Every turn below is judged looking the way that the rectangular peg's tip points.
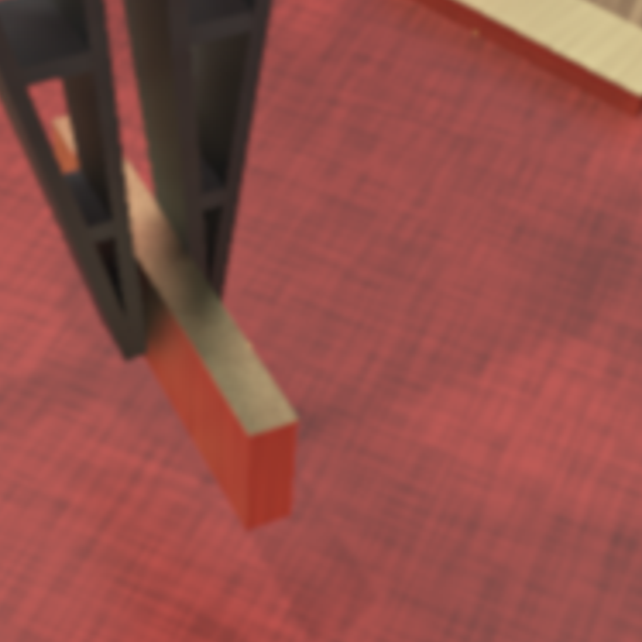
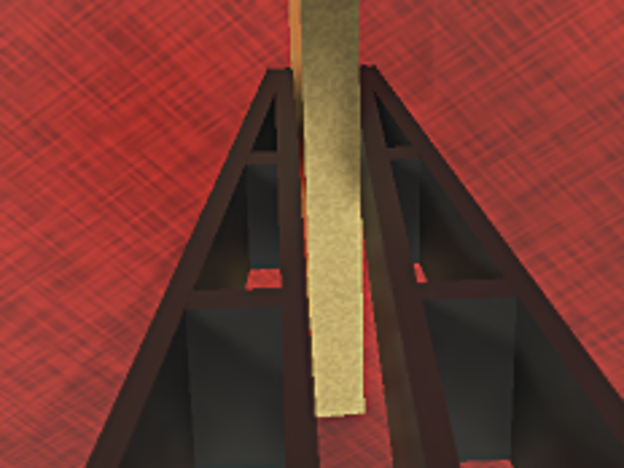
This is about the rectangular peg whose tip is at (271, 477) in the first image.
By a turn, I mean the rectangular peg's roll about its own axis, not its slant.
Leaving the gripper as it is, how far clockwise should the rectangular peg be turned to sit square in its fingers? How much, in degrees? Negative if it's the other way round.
+3
